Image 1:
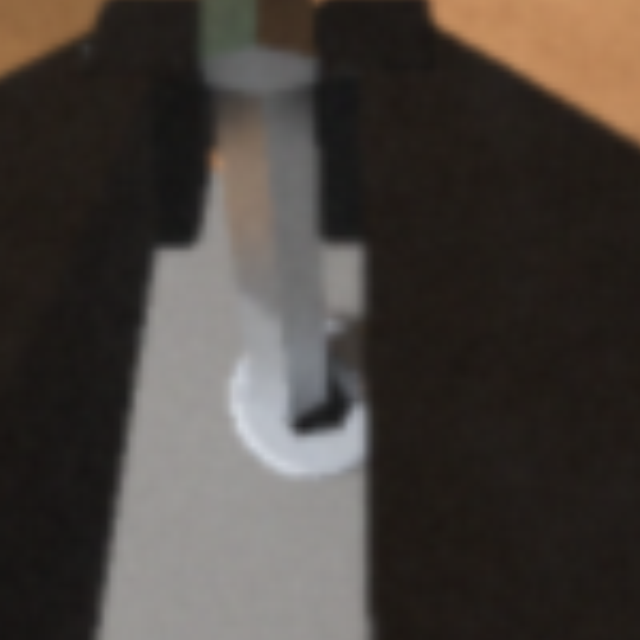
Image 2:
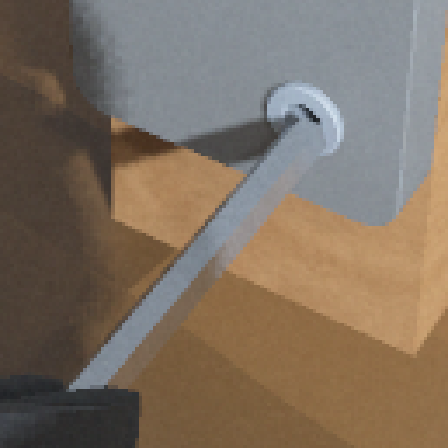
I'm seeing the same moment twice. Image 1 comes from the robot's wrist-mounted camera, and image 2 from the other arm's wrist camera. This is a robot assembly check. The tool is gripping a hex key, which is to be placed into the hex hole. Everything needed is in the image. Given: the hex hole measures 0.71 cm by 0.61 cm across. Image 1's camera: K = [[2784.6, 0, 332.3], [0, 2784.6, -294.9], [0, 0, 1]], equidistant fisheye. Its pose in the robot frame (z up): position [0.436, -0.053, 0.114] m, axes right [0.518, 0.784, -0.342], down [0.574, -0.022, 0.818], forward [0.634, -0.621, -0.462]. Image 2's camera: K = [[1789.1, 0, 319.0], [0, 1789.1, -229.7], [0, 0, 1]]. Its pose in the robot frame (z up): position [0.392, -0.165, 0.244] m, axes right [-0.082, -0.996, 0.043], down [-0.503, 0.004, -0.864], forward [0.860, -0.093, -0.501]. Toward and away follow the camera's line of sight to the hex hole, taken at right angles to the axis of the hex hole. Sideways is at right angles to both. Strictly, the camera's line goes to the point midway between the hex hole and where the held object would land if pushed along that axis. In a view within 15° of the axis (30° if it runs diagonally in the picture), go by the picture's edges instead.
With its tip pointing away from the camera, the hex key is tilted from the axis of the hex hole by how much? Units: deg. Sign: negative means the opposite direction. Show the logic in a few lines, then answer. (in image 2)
Tip at (309, 133)
50 mm back along its center line: (124, 352)
If it were straight, that would be at (121, 353)
The difference has a component of 3.0 px nearer to the camera
At about 4.38 px/mm, that's 3.0 / 4.38 = 0.7 mm
Its rear end leans asin(0.7 / 50) = 1° that way, so its tip points further from the camera
So: 1
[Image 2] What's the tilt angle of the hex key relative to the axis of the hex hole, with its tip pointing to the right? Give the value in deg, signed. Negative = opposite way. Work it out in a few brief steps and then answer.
Tip at (309, 133)
50 mm back along its center line: (124, 352)
If it were straight, that would be at (121, 353)
The difference has a component of 1.9 px to the right
At about 7.74 px/mm, that's 1.9 / 7.74 = 0.2 mm
Its rear end leans asin(0.2 / 50) = 0° that way
So: 0
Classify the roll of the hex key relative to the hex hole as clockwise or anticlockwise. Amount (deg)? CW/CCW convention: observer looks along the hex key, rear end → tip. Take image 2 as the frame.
21 degrees anticlockwise
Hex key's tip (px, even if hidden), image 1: (289, 380)
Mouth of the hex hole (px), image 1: (316, 393)
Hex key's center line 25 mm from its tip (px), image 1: (281, 286)
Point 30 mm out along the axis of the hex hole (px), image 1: (316, 279)
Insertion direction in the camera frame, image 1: [-0.01, 0.49, 0.87]
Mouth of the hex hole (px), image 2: (302, 122)
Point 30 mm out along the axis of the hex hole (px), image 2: (196, 244)
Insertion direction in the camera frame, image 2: [0.49, -0.42, 0.77]
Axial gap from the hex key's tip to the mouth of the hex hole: 1.5 mm
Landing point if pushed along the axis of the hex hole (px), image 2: (314, 127)
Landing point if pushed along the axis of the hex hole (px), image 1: (289, 385)
